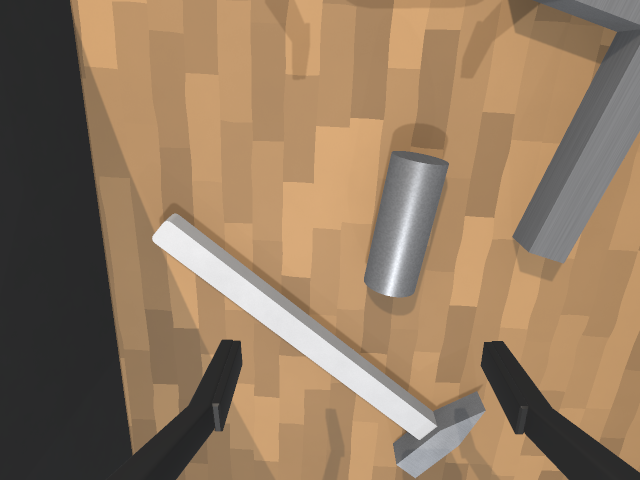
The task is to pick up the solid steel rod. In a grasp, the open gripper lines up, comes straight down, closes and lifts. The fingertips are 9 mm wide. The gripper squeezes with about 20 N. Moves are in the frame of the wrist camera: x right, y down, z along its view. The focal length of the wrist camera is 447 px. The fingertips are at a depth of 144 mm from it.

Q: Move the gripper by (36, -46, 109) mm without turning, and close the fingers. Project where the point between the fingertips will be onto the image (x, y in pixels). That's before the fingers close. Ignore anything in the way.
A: (406, 222)

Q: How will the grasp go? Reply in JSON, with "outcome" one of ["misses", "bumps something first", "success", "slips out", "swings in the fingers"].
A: {"outcome": "misses"}
